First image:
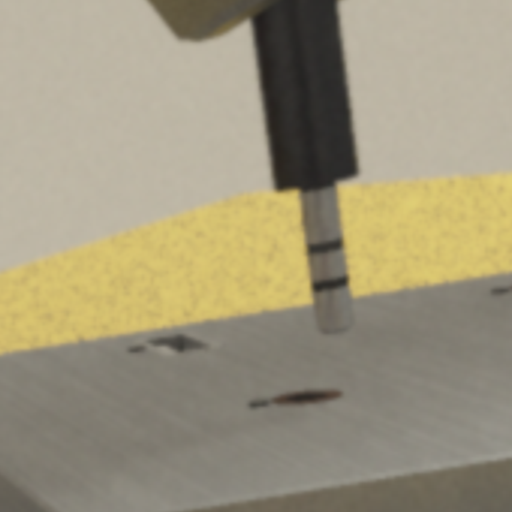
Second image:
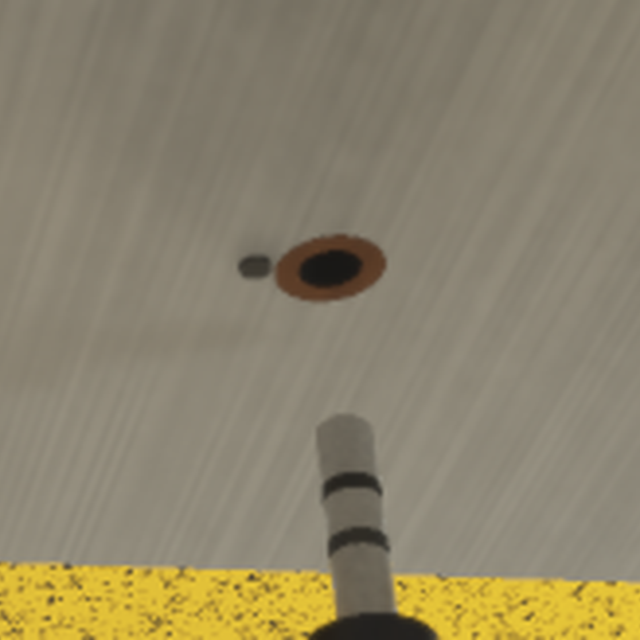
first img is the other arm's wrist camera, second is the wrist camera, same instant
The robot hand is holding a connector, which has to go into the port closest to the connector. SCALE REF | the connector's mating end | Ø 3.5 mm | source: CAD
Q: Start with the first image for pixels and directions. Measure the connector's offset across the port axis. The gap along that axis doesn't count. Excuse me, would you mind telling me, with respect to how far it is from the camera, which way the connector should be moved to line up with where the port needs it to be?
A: Farther from the camera

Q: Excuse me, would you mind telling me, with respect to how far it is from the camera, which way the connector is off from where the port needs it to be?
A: Too near the camera

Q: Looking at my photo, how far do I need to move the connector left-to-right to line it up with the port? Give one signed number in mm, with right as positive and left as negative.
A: -3.1 mm

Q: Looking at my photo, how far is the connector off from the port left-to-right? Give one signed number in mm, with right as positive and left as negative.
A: +3.1 mm

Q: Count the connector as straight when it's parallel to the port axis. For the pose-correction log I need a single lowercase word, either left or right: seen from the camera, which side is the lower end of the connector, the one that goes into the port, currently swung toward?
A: right

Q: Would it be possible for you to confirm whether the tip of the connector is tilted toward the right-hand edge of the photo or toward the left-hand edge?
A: It is tilted toward the right-hand edge.
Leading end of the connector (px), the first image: (336, 331)
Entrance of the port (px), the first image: (306, 397)
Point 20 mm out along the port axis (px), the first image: (293, 190)
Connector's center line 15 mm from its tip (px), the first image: (315, 171)
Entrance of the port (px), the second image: (330, 268)
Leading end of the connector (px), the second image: (343, 424)
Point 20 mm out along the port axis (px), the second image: (391, 582)
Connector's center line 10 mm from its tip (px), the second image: (362, 581)
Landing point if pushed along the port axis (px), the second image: (324, 323)
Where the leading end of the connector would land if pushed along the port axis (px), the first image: (340, 404)

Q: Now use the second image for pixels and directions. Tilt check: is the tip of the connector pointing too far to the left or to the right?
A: right
